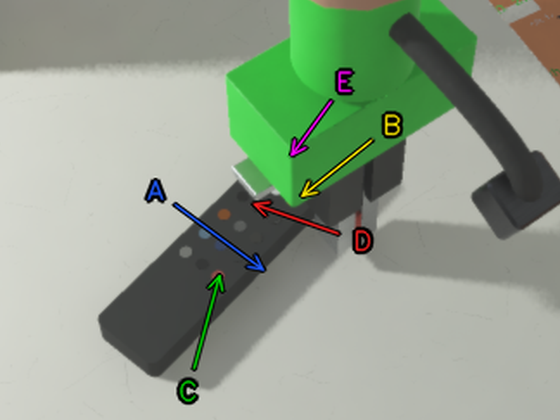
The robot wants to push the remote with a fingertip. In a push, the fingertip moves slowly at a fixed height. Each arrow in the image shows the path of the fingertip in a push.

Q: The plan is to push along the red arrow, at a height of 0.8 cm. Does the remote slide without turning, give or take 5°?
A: No.
